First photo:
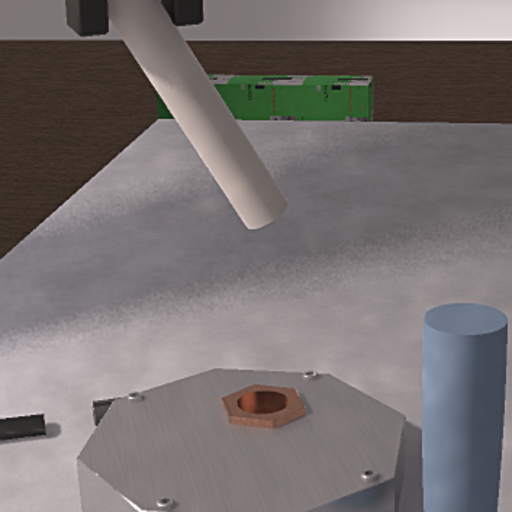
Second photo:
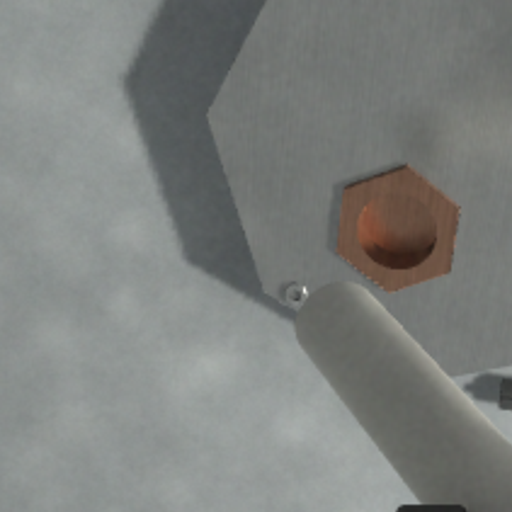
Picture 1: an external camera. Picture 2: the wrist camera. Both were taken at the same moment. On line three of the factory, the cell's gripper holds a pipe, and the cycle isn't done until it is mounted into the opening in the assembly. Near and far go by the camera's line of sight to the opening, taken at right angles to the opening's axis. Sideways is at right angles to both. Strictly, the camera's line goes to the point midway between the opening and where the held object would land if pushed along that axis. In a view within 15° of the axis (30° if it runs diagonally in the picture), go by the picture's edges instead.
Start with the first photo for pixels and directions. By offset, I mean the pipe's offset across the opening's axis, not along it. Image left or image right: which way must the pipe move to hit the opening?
Image left
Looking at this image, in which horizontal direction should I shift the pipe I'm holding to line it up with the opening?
To the left.
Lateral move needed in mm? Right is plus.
-4.5 mm
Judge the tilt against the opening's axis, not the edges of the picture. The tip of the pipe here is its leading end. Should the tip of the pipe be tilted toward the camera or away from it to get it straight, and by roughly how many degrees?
Toward the camera, 6°
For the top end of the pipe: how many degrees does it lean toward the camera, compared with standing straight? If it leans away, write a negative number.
+6°
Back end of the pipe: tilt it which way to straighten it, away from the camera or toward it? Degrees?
Away from the camera, 6°
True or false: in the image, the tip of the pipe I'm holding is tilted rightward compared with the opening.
True
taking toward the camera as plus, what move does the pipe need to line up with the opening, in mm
-4.0 mm
